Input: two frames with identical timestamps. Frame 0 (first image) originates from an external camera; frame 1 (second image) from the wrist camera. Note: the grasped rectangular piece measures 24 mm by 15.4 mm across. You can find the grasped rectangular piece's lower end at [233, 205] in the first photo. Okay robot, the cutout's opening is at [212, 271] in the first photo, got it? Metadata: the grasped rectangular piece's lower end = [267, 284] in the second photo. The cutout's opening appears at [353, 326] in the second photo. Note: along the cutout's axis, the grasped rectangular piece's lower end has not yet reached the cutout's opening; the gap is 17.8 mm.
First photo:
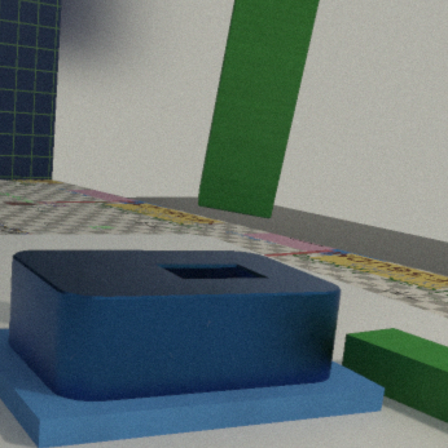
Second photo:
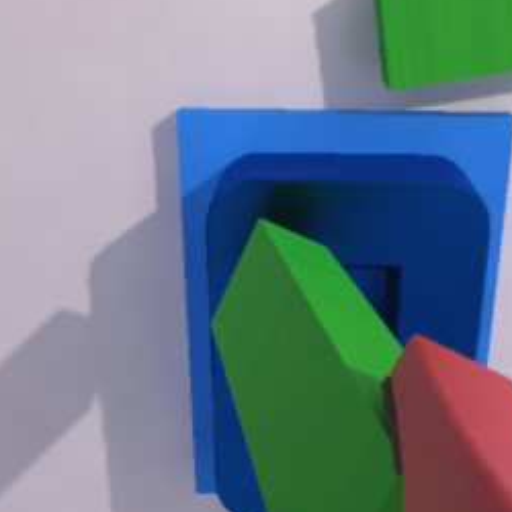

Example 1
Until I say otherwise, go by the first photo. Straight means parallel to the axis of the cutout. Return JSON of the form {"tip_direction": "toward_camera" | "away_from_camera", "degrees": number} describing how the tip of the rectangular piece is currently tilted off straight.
{"tip_direction": "away_from_camera", "degrees": 10.1}

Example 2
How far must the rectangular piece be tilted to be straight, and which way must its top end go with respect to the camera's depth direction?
10.1 degrees, top end away from the camera

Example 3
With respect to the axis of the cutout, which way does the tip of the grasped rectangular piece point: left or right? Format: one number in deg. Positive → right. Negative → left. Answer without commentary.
-5.6

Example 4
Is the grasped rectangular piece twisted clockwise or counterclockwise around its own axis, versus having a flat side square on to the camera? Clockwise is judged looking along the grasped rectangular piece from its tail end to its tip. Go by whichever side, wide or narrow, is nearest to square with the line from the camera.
counterclockwise

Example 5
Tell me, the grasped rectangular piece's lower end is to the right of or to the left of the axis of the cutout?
right

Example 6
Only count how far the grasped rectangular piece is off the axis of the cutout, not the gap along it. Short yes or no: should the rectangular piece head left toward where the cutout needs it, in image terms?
Yes

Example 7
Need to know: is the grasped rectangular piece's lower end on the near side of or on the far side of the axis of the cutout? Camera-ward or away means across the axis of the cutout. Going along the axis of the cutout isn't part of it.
far side

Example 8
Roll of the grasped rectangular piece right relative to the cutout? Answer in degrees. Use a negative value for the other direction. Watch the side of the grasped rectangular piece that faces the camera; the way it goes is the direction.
-25.7

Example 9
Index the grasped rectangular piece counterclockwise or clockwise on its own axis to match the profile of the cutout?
counterclockwise
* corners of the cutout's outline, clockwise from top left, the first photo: [159, 264], [235, 264], [265, 277], [185, 278]
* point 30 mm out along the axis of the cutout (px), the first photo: [221, 174]
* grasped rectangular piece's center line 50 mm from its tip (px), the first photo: [264, 54]
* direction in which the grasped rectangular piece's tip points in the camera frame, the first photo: [-0.20, 0.90, 0.39]
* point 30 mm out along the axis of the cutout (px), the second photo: [360, 382]
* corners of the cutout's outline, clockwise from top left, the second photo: [314, 269], [397, 270], [390, 380], [312, 379]
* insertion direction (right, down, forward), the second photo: [0.00, -0.47, 0.88]
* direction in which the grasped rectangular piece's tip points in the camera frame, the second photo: [-0.20, -0.46, 0.87]
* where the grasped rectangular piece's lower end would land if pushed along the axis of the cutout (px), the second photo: [270, 257]
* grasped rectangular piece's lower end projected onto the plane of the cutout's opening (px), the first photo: [228, 258]

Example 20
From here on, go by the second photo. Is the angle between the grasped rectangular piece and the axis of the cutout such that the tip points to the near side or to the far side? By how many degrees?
near side, 0.4 degrees
